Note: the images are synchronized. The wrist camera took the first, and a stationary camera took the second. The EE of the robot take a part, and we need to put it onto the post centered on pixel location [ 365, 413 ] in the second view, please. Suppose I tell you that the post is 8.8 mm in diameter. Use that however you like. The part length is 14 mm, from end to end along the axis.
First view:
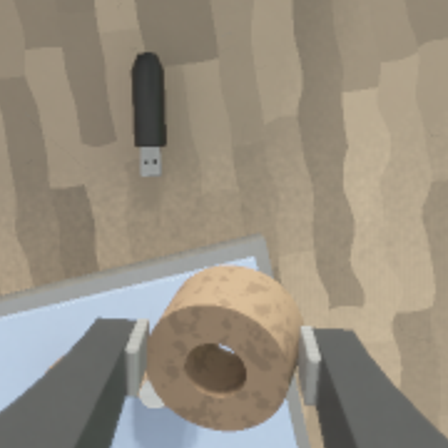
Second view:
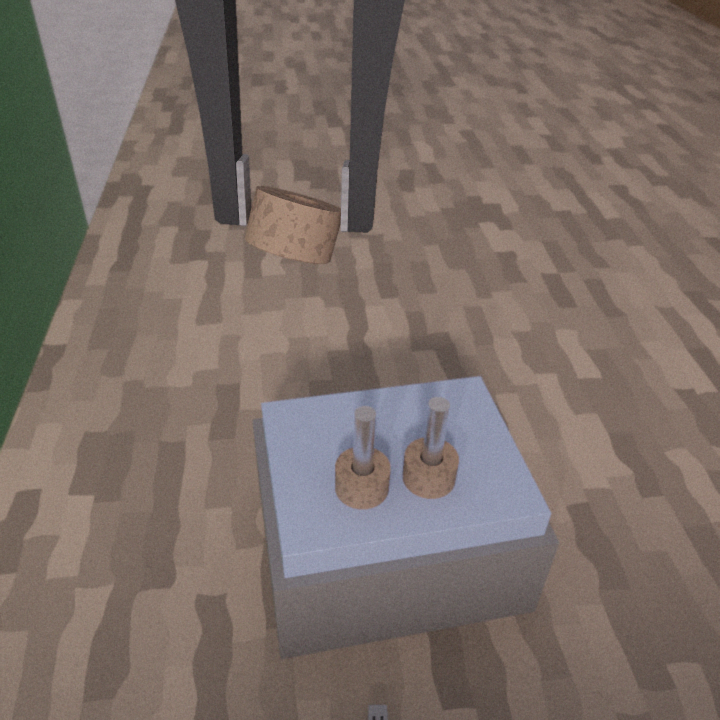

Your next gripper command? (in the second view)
Swing the part's back end 15 degrees left and 21 degrees toward the camera, pivoting on its leading end. Move the part 25.2 mm right and 33.2 mm away from the camera. Then push it straight on.
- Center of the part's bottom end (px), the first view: [236, 327]
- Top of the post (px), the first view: [154, 394]
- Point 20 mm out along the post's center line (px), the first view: [147, 411]
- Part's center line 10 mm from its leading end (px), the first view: [221, 357]
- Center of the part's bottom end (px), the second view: [287, 250]
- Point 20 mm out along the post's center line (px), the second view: [366, 376]
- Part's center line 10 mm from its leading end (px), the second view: [296, 214]
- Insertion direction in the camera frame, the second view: [-0.03, 0.77, 0.64]
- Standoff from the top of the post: 94.8 mm
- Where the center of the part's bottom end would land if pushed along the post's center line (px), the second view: [298, 478]
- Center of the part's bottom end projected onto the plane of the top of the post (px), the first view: [233, 277]
